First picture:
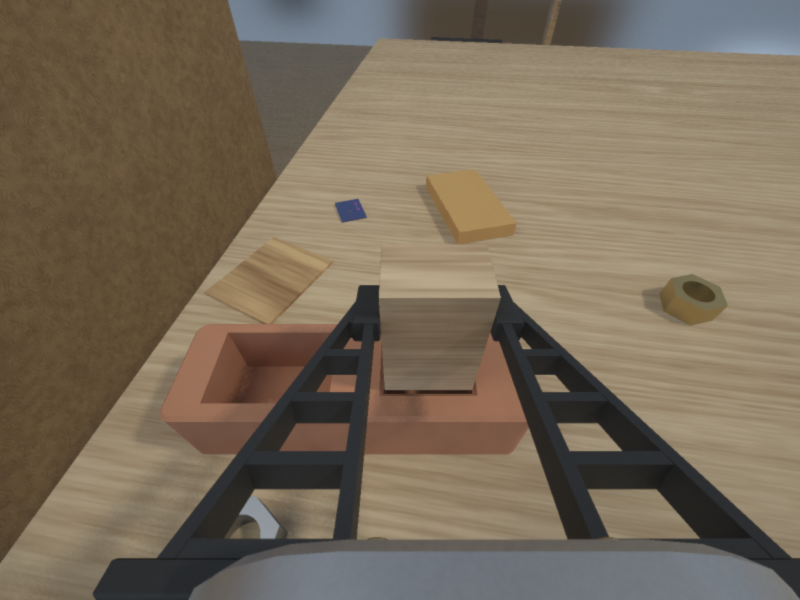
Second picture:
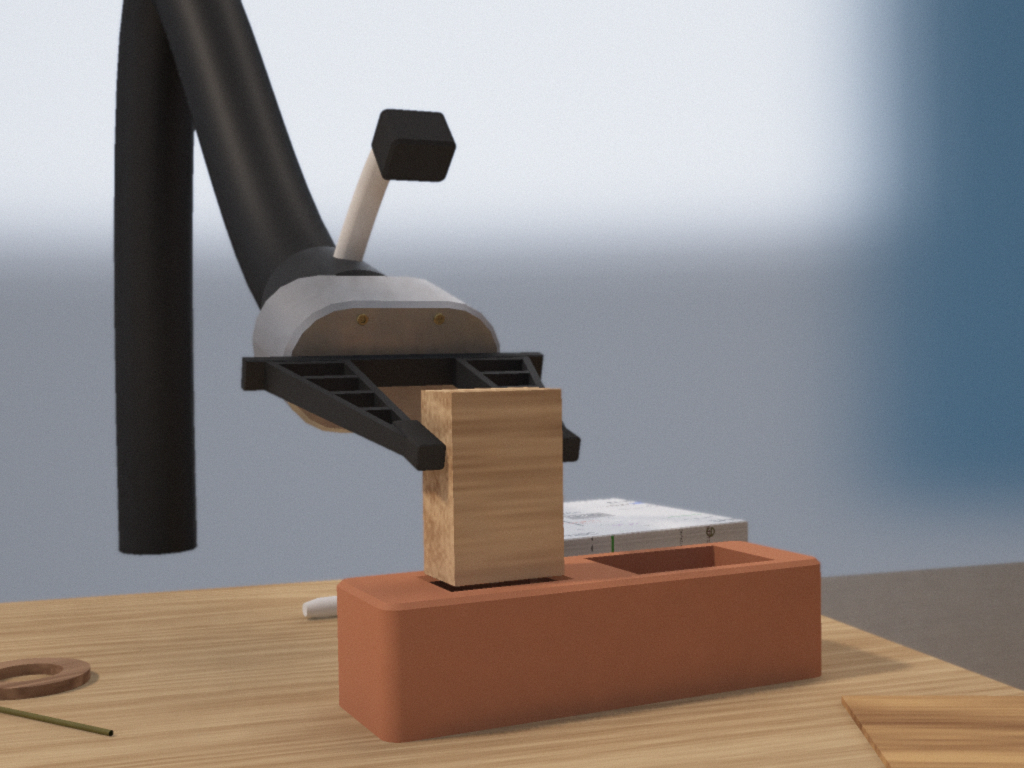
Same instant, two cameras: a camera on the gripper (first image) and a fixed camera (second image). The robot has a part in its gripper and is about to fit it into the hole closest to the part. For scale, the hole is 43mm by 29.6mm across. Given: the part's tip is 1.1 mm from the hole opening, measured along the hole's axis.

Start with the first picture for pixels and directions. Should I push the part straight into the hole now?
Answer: Yes. It's lined up and straight, so push it straight in.
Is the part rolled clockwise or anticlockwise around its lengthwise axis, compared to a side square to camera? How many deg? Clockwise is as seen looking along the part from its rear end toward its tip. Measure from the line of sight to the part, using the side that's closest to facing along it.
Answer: 8° anticlockwise
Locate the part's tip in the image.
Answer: [427, 364]
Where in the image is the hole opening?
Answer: [426, 365]
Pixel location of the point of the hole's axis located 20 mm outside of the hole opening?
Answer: [429, 342]
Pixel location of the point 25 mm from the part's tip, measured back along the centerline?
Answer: [430, 335]
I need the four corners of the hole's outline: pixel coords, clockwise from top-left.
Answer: [385, 341], [465, 341], [473, 392], [383, 392]
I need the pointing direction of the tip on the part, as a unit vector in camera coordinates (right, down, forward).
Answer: [0.00, 0.67, 0.75]
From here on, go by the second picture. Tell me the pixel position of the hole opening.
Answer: [494, 577]
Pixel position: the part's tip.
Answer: [493, 574]
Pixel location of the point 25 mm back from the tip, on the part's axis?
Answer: [492, 504]
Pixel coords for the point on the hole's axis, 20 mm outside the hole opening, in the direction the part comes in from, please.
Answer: [493, 521]
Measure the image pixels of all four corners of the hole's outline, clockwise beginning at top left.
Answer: [422, 576], [530, 566], [567, 578], [454, 590]
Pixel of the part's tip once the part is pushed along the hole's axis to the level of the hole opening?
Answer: [493, 577]
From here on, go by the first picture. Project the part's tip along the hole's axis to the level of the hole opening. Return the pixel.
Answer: [426, 365]
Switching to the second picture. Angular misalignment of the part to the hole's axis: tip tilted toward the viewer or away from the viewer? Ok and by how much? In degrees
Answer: 0°
